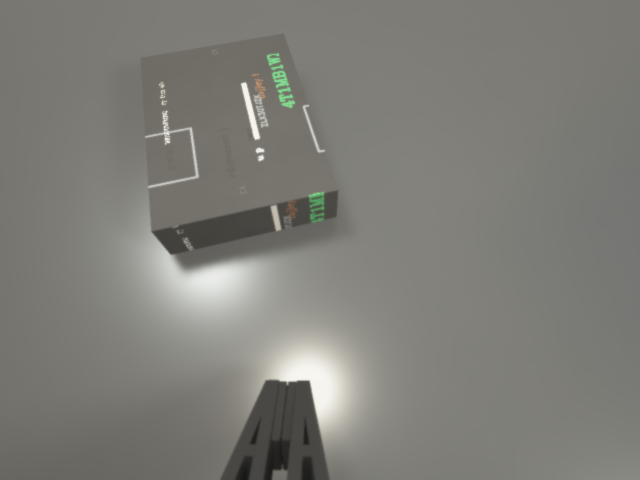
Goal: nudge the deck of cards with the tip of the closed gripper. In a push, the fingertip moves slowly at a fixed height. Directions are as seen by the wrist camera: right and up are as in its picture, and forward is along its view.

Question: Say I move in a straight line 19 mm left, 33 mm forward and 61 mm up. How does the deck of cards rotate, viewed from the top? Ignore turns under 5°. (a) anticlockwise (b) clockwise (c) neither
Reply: c

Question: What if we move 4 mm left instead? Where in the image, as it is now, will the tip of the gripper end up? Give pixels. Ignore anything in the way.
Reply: [274, 394]

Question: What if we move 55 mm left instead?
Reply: [100, 394]

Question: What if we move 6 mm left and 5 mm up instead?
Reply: [267, 376]

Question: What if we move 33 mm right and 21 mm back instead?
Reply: [419, 430]

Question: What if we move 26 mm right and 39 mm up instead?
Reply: [376, 260]
